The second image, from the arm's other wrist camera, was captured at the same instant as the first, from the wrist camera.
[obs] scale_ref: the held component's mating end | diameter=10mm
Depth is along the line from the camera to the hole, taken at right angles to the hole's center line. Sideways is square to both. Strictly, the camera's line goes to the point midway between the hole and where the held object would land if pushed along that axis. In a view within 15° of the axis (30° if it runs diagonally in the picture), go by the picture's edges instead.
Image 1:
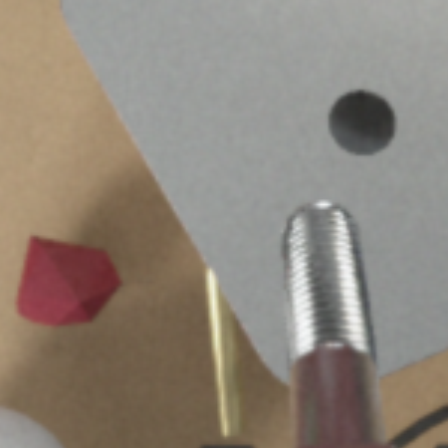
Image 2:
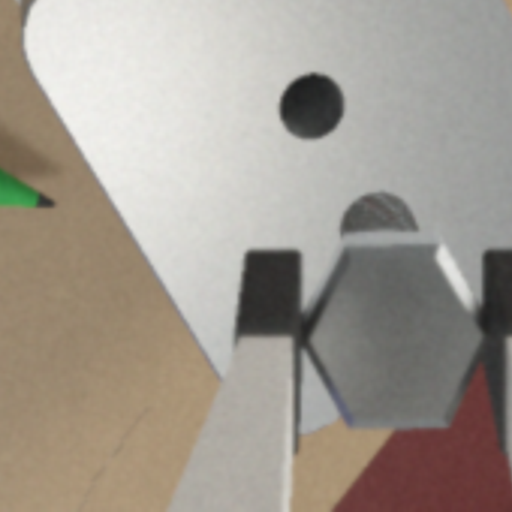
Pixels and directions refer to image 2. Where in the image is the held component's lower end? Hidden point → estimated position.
[378, 232]

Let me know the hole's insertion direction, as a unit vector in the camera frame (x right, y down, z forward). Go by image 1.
[0.23, -0.26, 0.94]

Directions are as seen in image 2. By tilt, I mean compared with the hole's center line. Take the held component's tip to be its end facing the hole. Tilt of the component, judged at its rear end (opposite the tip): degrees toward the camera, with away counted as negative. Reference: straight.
18°

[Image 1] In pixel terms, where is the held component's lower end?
[320, 232]

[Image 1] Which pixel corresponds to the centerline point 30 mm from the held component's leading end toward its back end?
[334, 389]

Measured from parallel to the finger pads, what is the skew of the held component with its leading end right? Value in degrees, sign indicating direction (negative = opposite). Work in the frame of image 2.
0

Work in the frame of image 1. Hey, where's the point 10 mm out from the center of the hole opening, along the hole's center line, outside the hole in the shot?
[353, 142]

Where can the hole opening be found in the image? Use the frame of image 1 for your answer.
[362, 123]

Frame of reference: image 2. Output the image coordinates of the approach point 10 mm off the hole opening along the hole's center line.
[325, 128]

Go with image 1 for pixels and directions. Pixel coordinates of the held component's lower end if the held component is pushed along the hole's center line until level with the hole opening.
[369, 123]

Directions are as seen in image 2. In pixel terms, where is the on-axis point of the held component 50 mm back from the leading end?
[394, 325]

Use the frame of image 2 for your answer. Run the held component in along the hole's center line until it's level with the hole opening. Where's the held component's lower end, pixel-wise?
[304, 106]

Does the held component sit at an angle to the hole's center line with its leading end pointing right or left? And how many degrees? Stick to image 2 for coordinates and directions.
Right, 3 deg

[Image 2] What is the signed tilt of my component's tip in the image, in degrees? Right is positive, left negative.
3°

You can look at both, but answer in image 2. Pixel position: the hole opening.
[312, 106]
